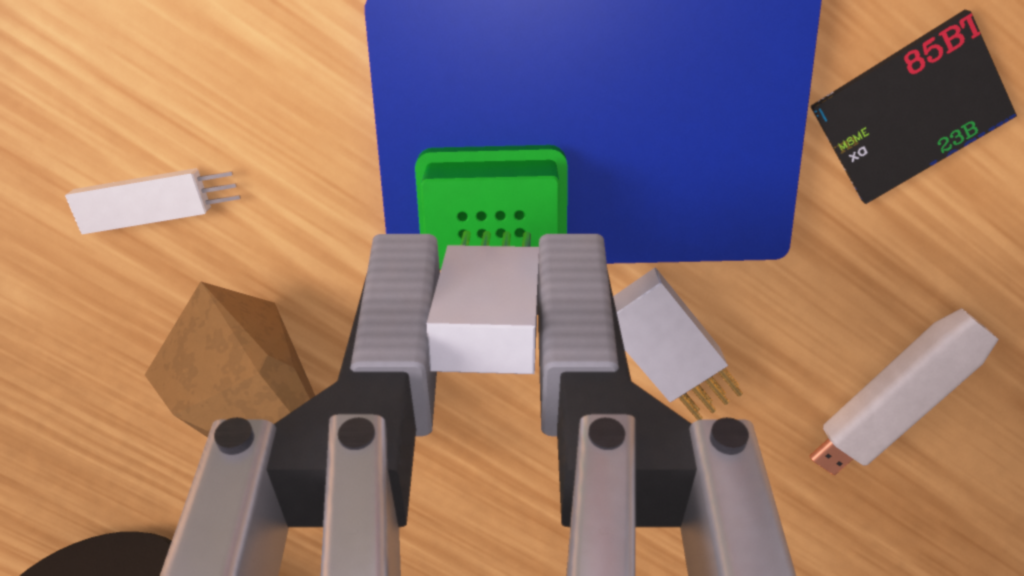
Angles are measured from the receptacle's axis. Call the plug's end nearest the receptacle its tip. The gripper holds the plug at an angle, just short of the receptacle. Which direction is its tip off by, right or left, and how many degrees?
Right, 3 degrees

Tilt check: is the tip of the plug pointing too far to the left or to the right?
right

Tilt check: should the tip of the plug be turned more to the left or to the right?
left

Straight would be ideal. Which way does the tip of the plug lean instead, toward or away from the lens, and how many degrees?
Toward the lens, 3°

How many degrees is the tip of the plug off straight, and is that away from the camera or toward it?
3°, toward the camera

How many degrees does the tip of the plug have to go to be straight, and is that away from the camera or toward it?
3°, away from the camera

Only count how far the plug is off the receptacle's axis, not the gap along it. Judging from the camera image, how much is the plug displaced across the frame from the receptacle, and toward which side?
1.2 mm toward the right
